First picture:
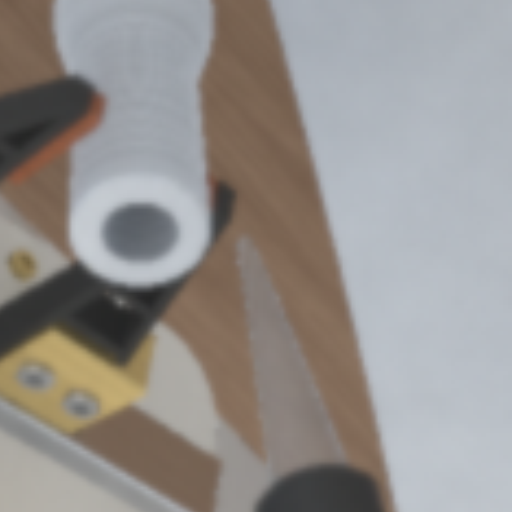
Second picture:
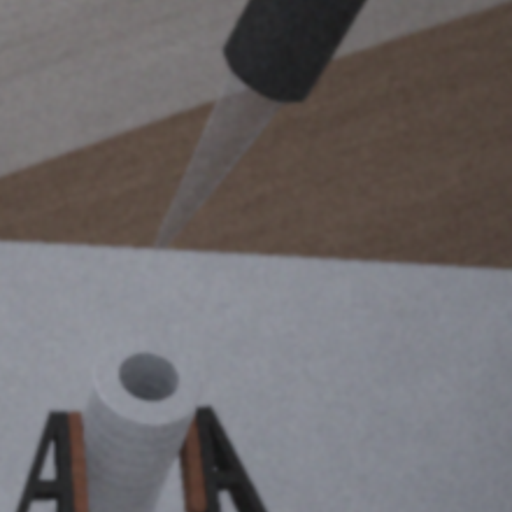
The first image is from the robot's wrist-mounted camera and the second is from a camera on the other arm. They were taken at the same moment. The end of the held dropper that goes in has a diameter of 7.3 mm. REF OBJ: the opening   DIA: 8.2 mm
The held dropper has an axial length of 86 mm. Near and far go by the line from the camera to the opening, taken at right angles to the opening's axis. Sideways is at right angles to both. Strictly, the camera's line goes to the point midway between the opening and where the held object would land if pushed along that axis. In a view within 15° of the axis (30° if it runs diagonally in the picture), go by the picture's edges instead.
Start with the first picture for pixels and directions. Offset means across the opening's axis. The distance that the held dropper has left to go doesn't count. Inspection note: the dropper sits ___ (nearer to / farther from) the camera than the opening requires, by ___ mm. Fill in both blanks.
Nearer to, 7 mm
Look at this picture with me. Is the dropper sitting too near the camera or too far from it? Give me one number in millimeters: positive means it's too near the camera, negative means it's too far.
+7 mm
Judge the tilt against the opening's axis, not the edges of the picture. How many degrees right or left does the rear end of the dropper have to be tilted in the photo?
8.7° left.
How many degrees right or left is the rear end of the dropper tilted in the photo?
8.7° right.
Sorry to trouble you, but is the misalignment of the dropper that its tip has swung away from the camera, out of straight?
No
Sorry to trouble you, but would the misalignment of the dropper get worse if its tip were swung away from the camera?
No
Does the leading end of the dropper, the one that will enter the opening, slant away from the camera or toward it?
toward
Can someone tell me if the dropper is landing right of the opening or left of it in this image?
It's landing right of it.
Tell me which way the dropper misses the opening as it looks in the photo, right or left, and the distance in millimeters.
Right, 10 millimeters
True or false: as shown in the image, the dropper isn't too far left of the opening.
True
